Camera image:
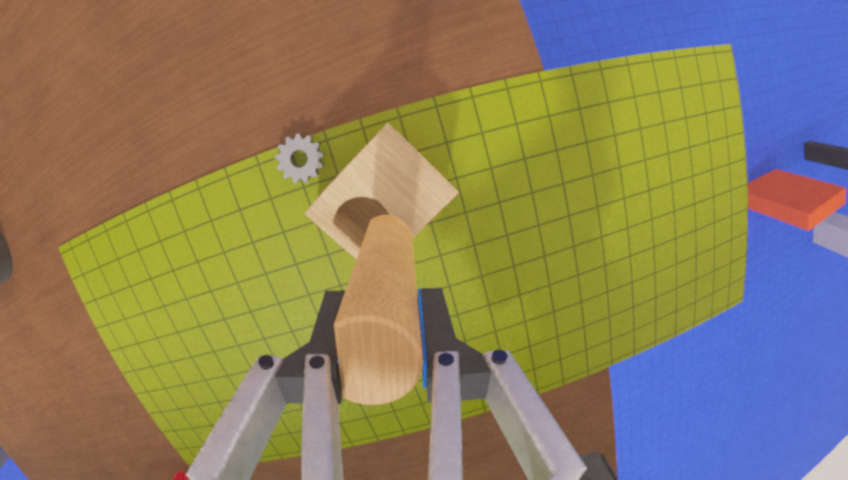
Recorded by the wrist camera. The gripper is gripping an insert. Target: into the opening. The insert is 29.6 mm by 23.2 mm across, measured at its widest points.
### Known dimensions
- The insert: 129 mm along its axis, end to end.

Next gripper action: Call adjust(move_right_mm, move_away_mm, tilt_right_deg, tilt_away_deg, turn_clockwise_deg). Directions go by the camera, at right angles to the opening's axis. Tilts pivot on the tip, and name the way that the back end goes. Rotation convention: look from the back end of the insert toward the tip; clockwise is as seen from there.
adjust(-15.0, -6.0, 3, 2, -45)
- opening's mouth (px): [361, 225]
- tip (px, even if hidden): [386, 239]
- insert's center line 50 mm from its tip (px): [382, 269]
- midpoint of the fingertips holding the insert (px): [384, 303]
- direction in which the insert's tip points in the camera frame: [-0.05, -0.27, 0.96]
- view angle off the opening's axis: 16°
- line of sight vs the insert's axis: 16°
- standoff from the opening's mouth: 3.0 mm
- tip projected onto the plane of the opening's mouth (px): [386, 238]
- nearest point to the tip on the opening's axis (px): [361, 227]
